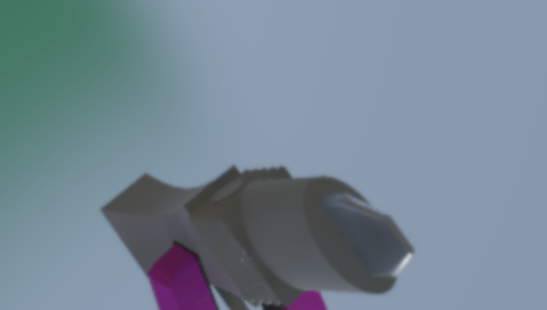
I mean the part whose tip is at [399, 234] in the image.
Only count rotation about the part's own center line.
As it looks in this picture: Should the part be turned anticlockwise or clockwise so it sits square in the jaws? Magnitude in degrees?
4° anticlockwise
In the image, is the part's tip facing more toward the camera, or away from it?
Toward
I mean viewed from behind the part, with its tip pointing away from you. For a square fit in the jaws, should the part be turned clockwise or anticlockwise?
Clockwise
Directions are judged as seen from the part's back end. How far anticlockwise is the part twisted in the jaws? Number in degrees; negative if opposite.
+4
